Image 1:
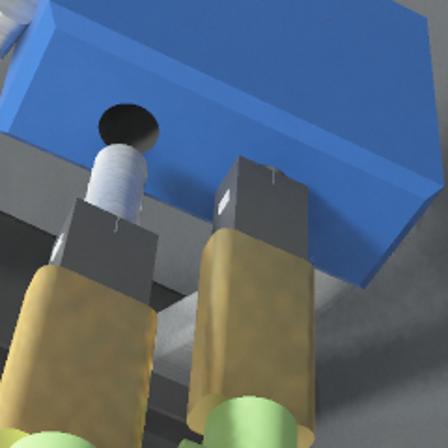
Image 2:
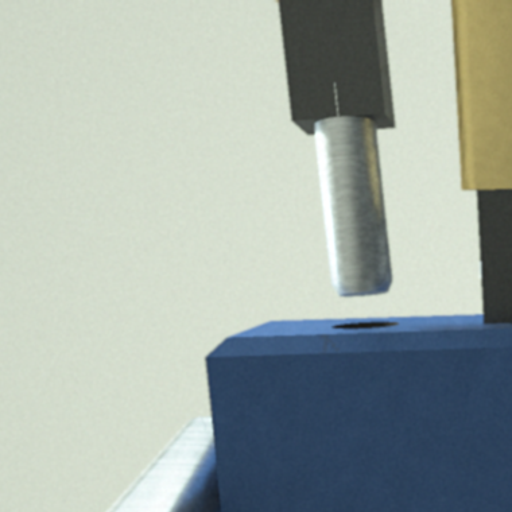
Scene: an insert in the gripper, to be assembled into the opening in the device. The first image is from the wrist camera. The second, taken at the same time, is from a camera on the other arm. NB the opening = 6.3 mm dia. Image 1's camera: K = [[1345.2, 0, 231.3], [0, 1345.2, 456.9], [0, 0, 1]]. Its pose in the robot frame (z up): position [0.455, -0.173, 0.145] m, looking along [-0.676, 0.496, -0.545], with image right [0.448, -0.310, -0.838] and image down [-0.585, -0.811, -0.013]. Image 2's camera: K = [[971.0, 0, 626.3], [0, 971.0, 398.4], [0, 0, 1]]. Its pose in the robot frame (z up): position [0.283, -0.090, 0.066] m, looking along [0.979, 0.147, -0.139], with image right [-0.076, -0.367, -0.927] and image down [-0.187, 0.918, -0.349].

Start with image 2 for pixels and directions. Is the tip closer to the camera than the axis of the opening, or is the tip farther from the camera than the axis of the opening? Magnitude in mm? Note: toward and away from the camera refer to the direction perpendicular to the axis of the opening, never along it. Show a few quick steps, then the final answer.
Image 2: tip at (363, 294), opening at (365, 325)
Image 1: tip at (121, 164), opening at (128, 129)
Let g be the gap along the axis, d the offset away from image 2's camera, and s the offset to the right in image 2
s ≈ 0.0 mm
In image 2 it looks 2.9 mm out along the axis: 0.99 g + 0.1 d = 2.9
In image 1 it looks 3.5 mm out along the axis: 0.57 g - 0.82 d + 0.07 s = 3.5
Solving: g = 3.1 mm, d = -2.1 mm
Answer: closer, 2.1 mm

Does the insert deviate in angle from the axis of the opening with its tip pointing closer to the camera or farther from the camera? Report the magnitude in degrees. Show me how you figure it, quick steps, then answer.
If it were straight, the insert would be seen about 86° from end-on
It's seen about 95° from end-on
Its tail end leans 95 - 86 = 9° farther from the camera, so its tip points closer to the camera
Answer: closer, 9°

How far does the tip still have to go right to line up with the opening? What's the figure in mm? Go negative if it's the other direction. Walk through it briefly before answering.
Tip at (363, 294), opening at (365, 325)
Gap along the axis ≈ 3.1 mm
Pushed straight in, it lands at (366, 327)
Its miss has a component of 0.5 px right
Scale that way ≈ 10.95 px/mm
Offset = 0.5 / 10.95 = 0.0 mm
Answer: 0.0

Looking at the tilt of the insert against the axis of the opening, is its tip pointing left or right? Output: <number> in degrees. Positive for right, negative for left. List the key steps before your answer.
Tip at (363, 294)
20 mm back along its center line: (340, 76)
If it were straight, that would be at (346, 68)
The difference has a component of 7.5 px left
At about 11.49 px/mm, that's 7.5 / 11.49 = 0.7 mm
Its tail end leans asin(0.7 / 20) = 2° that way, so its tip points right
Answer: 2

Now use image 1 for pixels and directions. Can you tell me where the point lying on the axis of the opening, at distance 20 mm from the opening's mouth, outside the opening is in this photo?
(108, 254)

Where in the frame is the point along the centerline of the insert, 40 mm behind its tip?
(74, 391)

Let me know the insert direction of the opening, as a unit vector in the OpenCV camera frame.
[0.04, -0.74, 0.67]

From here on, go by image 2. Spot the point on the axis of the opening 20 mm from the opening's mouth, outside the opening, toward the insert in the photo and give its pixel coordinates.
(349, 107)

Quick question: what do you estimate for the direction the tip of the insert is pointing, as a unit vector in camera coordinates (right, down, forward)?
[0.10, 0.99, 0.04]

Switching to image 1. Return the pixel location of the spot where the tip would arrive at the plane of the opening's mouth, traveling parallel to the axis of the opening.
(124, 146)

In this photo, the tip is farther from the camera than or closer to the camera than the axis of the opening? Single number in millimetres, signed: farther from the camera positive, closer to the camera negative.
2.1

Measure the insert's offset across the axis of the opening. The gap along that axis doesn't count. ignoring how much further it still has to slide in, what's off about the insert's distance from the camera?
it's too far
